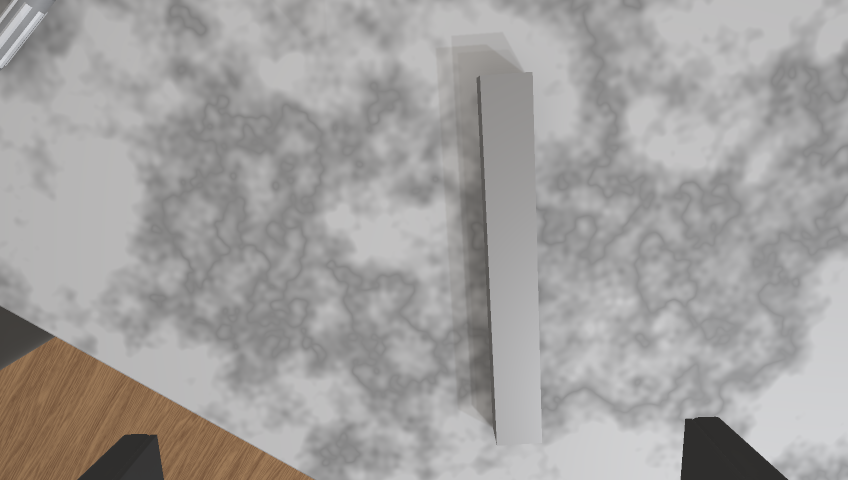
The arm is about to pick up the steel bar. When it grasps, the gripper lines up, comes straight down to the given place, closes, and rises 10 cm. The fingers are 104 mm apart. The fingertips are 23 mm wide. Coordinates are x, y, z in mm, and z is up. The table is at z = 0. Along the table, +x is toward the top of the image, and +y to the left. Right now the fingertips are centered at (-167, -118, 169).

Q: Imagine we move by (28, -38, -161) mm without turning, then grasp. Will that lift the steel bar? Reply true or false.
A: true

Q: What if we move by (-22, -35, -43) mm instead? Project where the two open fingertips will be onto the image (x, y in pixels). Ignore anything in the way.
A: (364, 455) and (729, 444)

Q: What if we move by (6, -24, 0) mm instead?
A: (281, 460) and (801, 445)

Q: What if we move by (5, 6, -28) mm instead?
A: (191, 396) and (608, 383)
